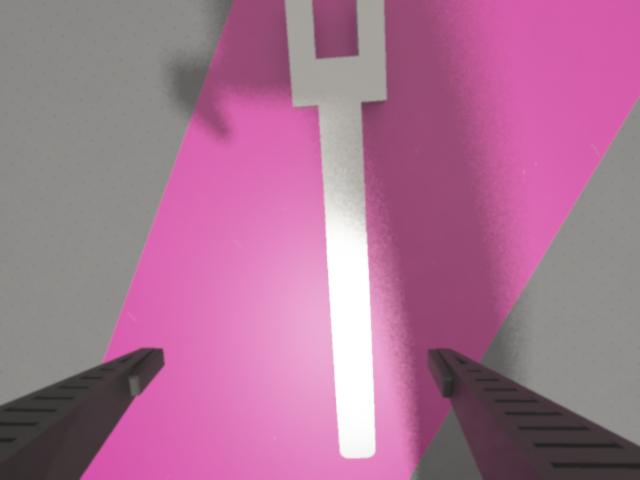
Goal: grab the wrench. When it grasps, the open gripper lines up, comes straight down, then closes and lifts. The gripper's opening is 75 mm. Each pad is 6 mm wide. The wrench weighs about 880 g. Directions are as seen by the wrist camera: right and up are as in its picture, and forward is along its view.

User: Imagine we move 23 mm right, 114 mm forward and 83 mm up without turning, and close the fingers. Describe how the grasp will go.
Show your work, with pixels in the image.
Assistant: Open fingertips: [284, 158] and [409, 157]
Their height above the table: 8 mm
Way in: clear.
The fingers overlap it by 6 mm from their tips.
Width at the pads: 23 mm
Once gripped, the pads press on it head-on.
Weight: about 880 g
Center of mass: [345, 232], 45 mm horizontally from the middle of where it's gripped
That's more twist than the pads can resist.
Answer: It swings in the fingers, since they grip too far from its center of mass.

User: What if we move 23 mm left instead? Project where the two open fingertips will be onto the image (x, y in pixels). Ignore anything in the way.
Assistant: [84, 356] and [345, 357]

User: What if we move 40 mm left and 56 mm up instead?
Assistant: [27, 160] and [286, 157]
